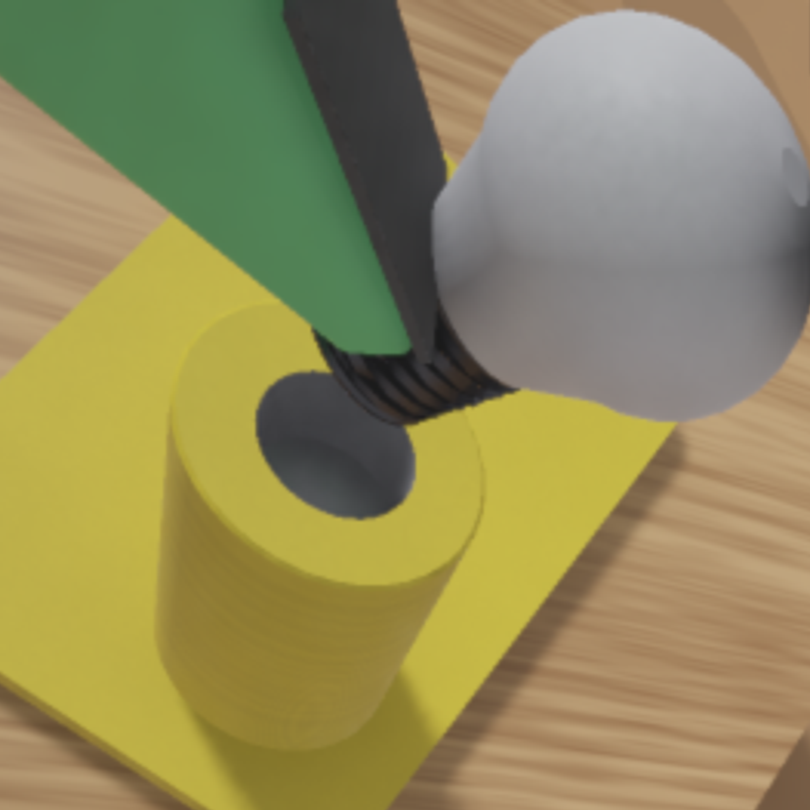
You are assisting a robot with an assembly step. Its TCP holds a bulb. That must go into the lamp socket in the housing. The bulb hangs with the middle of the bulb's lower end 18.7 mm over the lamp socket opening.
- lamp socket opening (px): x=338, y=445
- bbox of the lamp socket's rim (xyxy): [255, 370, 416, 519]
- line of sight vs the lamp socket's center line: 28.5°
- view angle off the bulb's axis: 49.6°
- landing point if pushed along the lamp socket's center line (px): x=333, y=459

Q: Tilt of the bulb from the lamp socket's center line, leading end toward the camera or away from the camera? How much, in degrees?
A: toward, 8.6°

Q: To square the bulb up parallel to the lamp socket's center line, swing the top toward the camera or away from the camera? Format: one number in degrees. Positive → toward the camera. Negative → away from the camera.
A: 8.6

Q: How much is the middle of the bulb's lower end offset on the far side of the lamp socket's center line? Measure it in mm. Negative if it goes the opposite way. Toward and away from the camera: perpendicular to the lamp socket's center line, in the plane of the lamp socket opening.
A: -1

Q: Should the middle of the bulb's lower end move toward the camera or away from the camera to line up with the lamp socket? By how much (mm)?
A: away, 1 mm

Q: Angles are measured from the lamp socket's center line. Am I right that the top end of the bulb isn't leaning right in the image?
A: No

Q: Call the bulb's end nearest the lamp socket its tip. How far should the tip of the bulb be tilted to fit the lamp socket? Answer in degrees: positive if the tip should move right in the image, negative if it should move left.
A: +31.0°
